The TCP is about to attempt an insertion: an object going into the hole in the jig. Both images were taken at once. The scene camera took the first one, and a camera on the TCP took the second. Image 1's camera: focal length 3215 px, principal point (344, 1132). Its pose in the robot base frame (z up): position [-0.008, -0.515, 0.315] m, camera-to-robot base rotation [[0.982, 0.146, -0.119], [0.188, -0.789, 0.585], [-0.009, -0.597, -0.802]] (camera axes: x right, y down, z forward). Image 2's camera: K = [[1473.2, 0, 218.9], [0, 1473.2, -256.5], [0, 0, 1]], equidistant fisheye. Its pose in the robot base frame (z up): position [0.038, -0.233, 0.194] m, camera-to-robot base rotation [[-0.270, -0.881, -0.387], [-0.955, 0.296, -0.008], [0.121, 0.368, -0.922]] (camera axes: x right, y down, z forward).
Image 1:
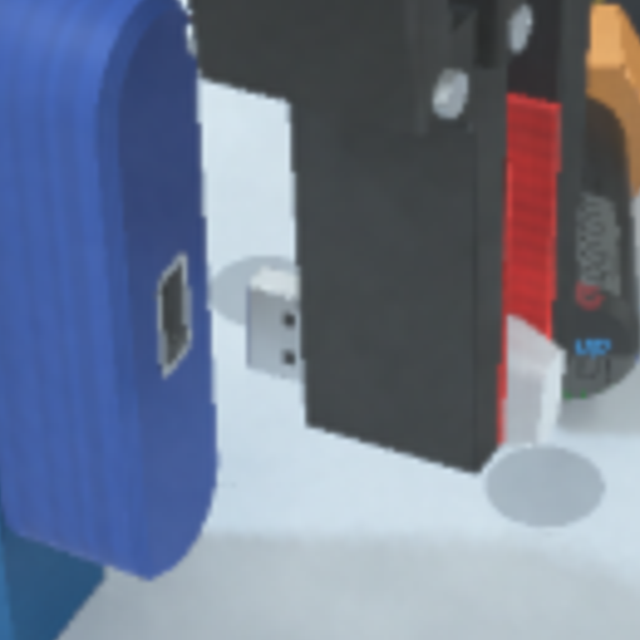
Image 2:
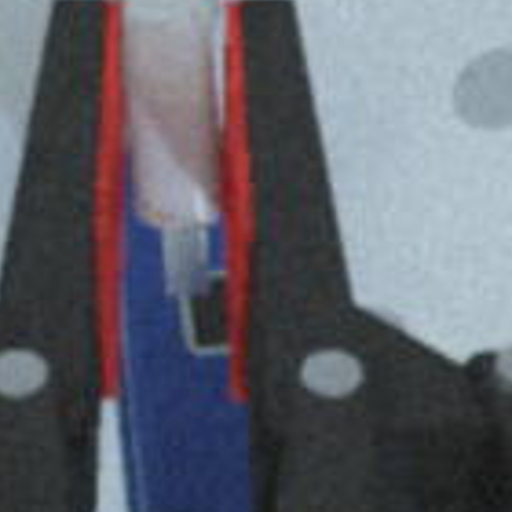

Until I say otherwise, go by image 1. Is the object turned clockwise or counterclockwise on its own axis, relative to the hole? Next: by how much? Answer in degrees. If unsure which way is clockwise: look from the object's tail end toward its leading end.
Clockwise, 5.4 degrees
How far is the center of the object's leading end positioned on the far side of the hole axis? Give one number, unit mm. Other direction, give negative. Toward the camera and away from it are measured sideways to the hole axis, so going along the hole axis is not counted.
1.5
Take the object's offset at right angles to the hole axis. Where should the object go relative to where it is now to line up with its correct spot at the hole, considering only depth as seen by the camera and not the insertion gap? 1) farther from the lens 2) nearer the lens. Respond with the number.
2
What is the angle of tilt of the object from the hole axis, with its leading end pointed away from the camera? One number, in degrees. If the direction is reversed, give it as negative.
-2.8
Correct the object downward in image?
Yes
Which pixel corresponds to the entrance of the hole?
(173, 315)
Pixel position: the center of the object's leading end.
(253, 317)
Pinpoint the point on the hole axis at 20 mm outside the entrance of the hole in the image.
(320, 364)
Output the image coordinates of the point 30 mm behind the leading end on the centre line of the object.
(484, 380)
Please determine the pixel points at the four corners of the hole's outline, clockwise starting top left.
(181, 260), (186, 344), (165, 370), (160, 285)
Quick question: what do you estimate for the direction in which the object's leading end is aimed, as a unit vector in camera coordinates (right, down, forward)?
[-0.92, -0.31, 0.24]
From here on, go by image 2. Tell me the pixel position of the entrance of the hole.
(211, 311)
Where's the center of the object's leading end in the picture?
(188, 262)
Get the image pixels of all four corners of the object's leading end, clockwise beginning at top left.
(169, 230), (206, 228), (208, 295), (169, 297)
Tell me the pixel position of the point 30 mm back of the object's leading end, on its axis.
(168, 57)
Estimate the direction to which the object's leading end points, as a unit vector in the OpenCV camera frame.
[0.06, 0.92, 0.38]
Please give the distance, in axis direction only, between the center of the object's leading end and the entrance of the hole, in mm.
9.4 mm
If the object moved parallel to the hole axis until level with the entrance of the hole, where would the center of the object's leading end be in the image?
(188, 318)
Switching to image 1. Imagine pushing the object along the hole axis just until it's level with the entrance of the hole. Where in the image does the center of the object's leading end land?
(185, 294)
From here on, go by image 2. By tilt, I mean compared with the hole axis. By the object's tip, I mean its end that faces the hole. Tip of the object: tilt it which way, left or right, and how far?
4.0° to the left
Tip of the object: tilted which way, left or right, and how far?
4.0° to the right
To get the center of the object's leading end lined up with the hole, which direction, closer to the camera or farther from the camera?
Farther
